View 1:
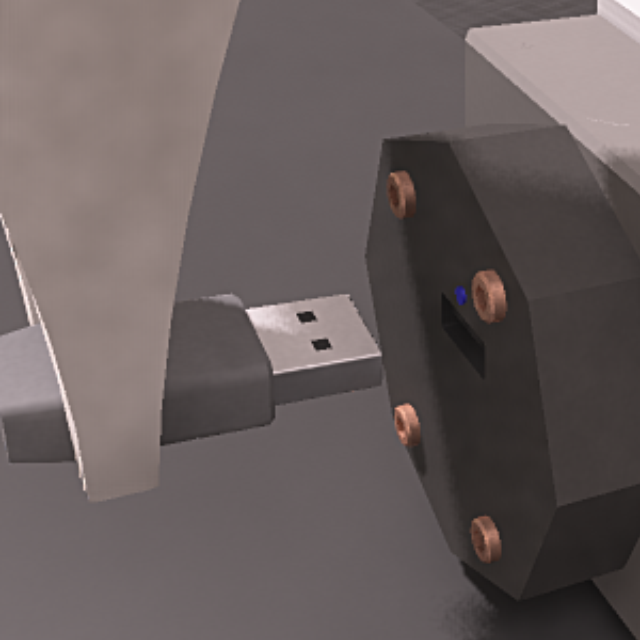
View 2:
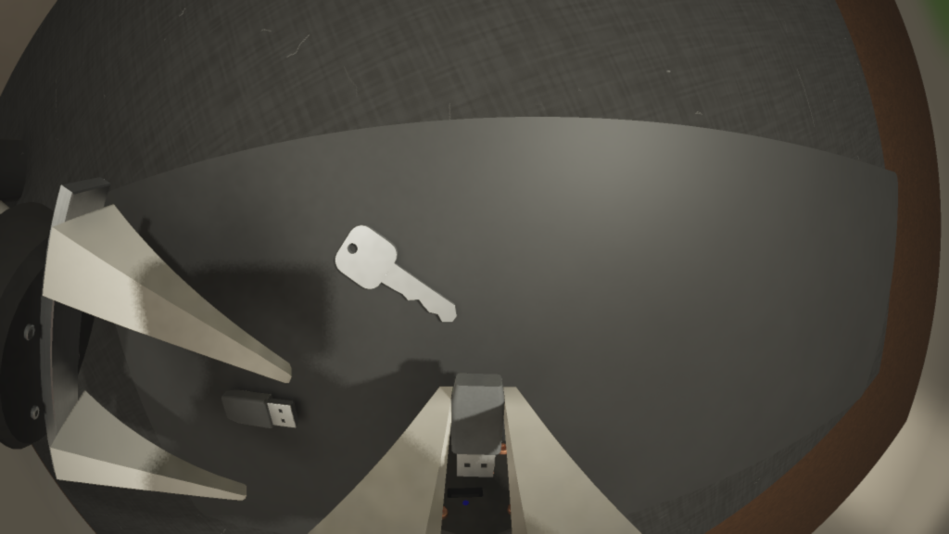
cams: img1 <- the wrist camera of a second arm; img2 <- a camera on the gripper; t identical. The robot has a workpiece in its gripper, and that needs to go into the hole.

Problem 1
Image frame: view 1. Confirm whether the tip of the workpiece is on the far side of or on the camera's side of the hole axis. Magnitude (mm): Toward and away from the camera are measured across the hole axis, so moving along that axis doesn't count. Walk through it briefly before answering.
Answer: View 1: tip at [365, 338], hole at [462, 335]
View 2: tip at [475, 472], hole at [465, 492]
Let g be the gap along the axis, d the offset away from view 1's camera, and s the offset downward in view 1
s ≈ -1.9 mm
In view 1 it looks 10.5 mm out along the axis: 0.94 g + 0.33 d = 10.5
In view 2 it looks 3.5 mm across the axis (right is positive): 0.81 d - 0.58 s = 3.5
Solving: g = 10.1 mm, d = 3.0 mm
Answer: Far side, 3.0 mm

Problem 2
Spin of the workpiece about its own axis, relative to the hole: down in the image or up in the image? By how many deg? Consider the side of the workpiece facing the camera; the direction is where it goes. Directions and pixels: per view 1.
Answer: Down, 4°

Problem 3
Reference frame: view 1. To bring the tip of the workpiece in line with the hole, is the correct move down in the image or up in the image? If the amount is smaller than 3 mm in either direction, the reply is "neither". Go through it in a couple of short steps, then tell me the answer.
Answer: Tip at [365, 338], hole at [462, 335]
Gap along the axis ≈ 10.1 mm
Pushed straight in, it lands at [450, 320]
Its miss has a component of 16.6 px up in the image
Scale that way ≈ 8.91 px/mm
Offset = 16.6 / 8.91 = 1.9 mm
Answer: neither

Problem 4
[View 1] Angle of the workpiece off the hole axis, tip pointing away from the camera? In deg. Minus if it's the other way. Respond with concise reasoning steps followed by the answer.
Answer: If it were straight, the workpiece would be seen about 74° from end-on
It's seen about 75° from end-on
Its tail end leans 75 - 74 = 1° away from the camera, so its tip points towards the camera
Answer: -1

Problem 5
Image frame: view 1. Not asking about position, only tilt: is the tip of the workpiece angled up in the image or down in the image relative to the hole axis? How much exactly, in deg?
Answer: Down, 2°

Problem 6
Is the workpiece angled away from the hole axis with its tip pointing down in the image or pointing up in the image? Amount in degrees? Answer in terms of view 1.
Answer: Down, 2°
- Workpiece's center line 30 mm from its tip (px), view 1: [75, 388]
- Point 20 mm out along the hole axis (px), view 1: [285, 373]
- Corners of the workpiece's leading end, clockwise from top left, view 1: [348, 292], [383, 353], [383, 386], [347, 325]
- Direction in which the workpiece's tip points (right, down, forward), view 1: [0.87, -0.19, 0.46]
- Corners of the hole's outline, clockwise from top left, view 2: [447, 488], [482, 487], [483, 496], [447, 497]
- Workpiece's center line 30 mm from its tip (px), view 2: [478, 401]
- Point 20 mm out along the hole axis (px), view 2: [464, 451]
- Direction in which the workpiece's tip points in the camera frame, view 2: [-0.03, 0.98, 0.22]
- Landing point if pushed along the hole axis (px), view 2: [475, 492]

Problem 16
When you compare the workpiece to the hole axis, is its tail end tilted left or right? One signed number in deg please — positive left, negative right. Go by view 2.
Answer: -1

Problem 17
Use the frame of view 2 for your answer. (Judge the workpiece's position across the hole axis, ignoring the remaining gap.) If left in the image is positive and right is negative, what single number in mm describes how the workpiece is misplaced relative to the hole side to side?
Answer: -3.5 mm

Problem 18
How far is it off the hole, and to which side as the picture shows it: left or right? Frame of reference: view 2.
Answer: 3.5 mm to the right
